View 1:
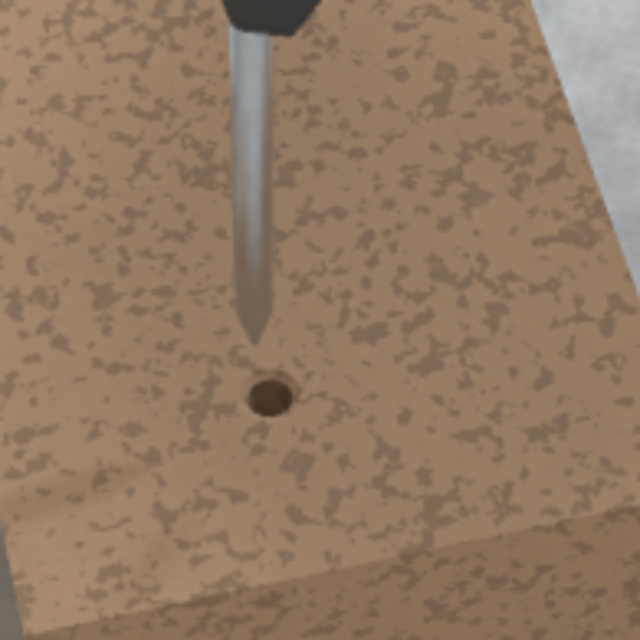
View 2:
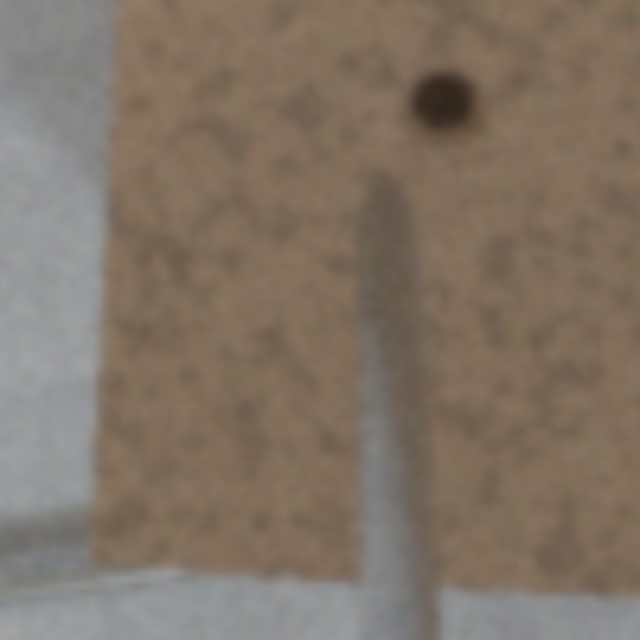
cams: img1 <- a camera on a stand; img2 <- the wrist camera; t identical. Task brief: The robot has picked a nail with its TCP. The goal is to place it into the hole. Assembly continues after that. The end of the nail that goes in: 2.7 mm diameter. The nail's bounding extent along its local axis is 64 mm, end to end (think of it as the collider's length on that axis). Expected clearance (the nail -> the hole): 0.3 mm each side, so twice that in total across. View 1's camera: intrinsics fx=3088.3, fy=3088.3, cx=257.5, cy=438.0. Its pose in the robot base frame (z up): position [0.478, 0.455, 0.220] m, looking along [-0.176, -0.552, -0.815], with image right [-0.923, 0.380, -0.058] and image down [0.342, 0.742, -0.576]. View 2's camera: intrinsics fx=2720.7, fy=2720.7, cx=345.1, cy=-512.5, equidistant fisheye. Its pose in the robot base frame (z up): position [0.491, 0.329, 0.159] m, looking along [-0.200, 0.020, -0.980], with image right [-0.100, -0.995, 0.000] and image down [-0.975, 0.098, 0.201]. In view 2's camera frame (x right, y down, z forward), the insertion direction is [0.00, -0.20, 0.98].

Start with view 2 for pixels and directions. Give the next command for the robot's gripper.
Swing the nail's rear end 3.2° nearer to the camera, pivoting on its leading end. Move the nail 0.29 cm to the right and 0.16 cm further from the camera. Then push it straight in.
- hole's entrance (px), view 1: (269, 393)
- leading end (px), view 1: (254, 344)
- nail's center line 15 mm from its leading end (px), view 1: (252, 202)
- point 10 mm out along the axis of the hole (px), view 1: (261, 309)
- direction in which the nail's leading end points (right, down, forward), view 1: [0.01, 0.59, 0.81]
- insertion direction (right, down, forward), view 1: [0.06, 0.58, 0.82]
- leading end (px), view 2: (384, 173)
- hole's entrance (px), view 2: (443, 106)
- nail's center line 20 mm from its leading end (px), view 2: (393, 426)
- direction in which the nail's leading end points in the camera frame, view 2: [0.00, -0.25, 0.97]
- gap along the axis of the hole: 1.03 cm
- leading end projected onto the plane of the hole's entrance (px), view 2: (382, 80)
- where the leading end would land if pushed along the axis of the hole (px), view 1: (263, 430)
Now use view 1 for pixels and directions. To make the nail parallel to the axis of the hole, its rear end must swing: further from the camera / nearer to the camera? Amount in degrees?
0.9° nearer
